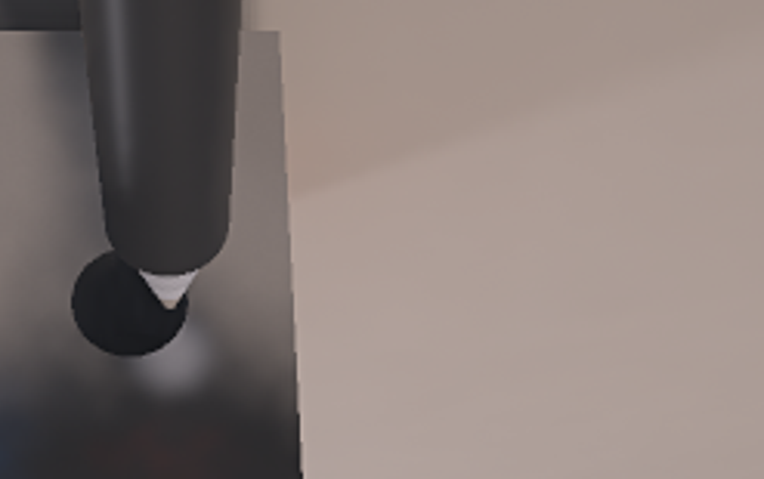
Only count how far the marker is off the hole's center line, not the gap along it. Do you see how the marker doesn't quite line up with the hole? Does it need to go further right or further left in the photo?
It needs to go further left.
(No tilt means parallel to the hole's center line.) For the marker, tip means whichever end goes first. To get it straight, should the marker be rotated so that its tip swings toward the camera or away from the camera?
Away from the camera
